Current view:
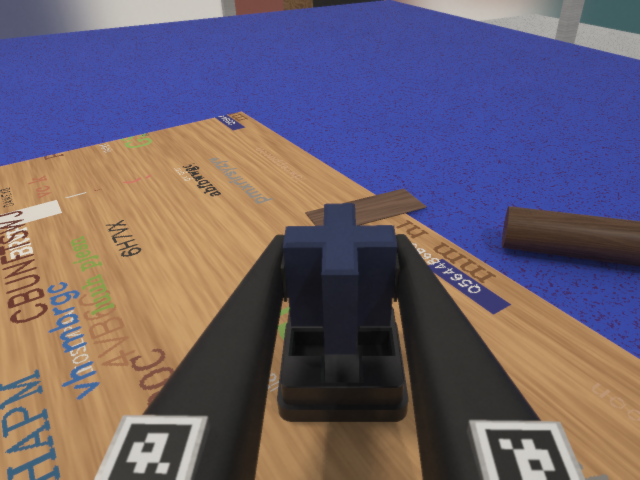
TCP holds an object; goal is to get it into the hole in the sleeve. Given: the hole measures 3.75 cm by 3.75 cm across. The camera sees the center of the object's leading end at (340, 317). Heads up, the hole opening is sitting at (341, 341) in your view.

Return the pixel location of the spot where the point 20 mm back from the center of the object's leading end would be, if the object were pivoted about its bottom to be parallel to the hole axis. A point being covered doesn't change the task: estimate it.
(339, 274)
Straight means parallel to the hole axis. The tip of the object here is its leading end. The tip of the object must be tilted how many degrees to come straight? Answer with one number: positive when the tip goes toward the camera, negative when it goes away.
+6°
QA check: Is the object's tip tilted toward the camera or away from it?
The tip is tilted 6° away from the camera.
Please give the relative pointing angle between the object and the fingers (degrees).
83°
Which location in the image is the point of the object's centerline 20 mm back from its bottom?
(340, 278)
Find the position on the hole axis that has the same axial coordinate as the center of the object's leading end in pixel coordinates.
(341, 317)
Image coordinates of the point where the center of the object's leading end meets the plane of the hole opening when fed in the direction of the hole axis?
(340, 341)
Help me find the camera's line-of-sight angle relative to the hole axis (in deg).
45°
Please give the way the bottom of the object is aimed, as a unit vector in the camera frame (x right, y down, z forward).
[0.03, 0.77, 0.64]
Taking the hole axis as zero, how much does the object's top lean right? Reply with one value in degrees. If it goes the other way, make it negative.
0
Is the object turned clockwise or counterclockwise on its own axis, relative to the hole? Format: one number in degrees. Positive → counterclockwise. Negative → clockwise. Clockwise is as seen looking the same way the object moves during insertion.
0
